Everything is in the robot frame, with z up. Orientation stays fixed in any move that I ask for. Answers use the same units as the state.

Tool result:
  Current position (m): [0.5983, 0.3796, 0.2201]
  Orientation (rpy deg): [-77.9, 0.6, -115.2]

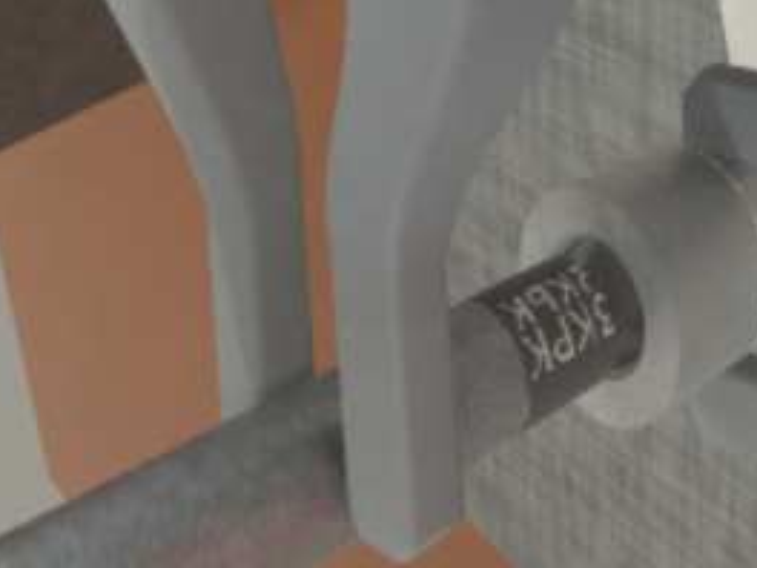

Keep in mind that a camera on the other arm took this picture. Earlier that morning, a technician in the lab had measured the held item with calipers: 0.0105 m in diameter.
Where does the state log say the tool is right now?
[0.5983, 0.3796, 0.2201]
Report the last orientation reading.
[-77.9, 0.6, -115.2]
